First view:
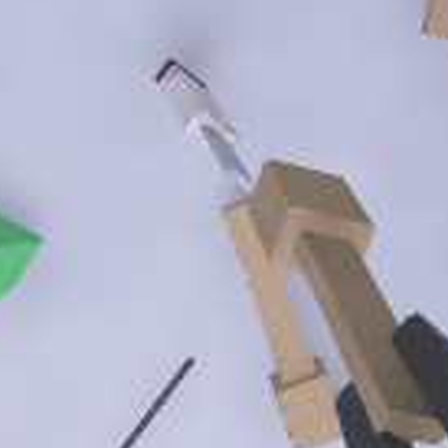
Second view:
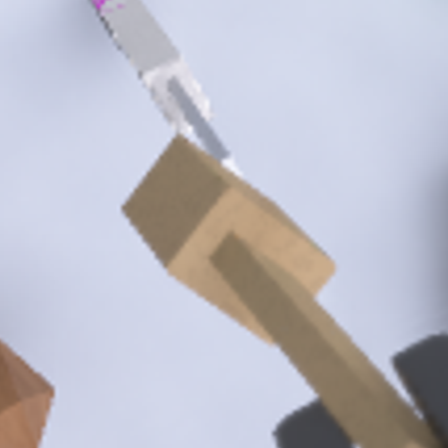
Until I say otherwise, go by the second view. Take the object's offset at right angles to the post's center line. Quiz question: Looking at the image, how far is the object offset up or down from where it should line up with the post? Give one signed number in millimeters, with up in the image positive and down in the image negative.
+1 mm
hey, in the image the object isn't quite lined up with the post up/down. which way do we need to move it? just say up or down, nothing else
down
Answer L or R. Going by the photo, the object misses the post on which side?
L
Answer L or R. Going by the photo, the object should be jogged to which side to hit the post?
R
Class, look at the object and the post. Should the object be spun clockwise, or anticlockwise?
clockwise
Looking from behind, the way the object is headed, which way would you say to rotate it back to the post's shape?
Clockwise.
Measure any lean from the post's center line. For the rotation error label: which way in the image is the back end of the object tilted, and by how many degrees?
Right, 2°
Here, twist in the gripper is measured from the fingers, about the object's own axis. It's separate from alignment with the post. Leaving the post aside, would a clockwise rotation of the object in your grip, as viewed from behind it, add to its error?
No
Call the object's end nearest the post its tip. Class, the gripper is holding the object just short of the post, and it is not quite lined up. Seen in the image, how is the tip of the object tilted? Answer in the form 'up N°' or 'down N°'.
down 4°
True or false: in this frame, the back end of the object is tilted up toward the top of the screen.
True
